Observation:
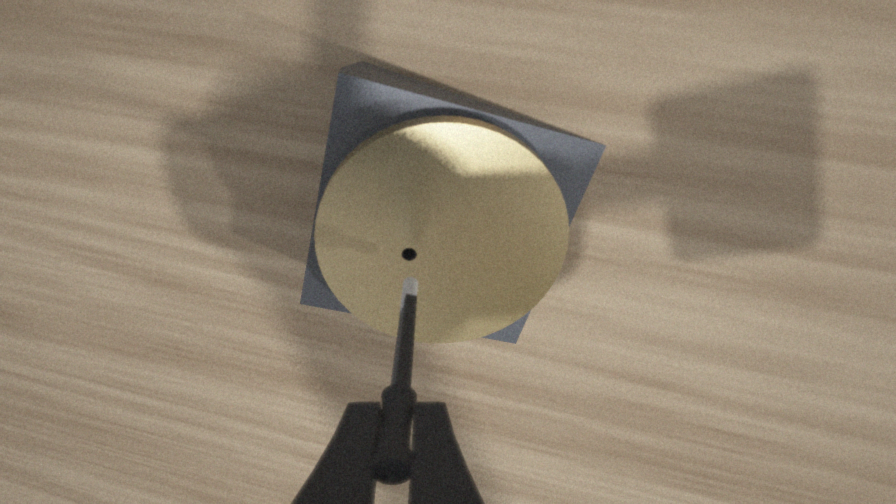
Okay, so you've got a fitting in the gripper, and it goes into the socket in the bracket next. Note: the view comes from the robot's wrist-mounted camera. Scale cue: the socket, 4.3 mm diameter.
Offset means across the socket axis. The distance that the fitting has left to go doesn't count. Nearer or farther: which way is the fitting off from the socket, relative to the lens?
Farther
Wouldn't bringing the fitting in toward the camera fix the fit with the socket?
Yes
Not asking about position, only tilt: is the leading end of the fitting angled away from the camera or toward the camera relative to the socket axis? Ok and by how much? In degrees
0°
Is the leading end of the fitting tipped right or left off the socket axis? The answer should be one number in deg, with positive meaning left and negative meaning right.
-3
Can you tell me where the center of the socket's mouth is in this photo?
(409, 254)
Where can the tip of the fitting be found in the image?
(410, 282)
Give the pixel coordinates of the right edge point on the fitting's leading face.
(417, 282)
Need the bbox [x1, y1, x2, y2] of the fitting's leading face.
[403, 276, 417, 288]
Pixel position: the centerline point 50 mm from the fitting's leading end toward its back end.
(394, 445)
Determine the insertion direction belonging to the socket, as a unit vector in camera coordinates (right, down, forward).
[-0.05, -0.52, 0.85]
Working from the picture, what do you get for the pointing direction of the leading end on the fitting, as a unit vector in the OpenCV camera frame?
[-0.01, -0.52, 0.85]
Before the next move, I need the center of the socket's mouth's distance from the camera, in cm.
14.1 cm
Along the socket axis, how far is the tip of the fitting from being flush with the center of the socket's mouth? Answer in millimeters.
11.5 mm
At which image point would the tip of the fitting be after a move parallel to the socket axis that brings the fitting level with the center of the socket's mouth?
(410, 259)
